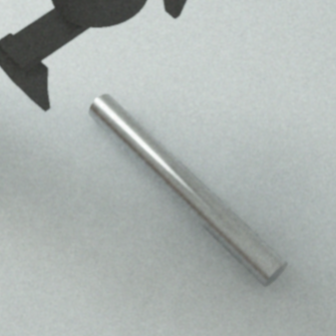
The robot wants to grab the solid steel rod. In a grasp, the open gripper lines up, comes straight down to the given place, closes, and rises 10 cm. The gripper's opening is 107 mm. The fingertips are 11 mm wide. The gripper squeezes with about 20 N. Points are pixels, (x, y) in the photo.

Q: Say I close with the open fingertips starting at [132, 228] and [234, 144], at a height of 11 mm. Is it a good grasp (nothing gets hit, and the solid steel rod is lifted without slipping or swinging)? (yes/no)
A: yes
